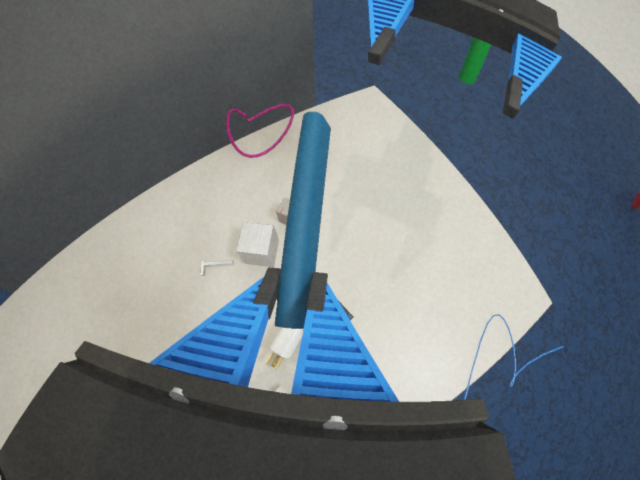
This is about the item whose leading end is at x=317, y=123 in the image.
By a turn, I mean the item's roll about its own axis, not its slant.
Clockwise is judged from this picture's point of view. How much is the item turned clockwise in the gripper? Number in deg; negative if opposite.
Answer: -21
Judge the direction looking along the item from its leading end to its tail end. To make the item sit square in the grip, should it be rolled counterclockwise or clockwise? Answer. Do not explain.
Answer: Counterclockwise
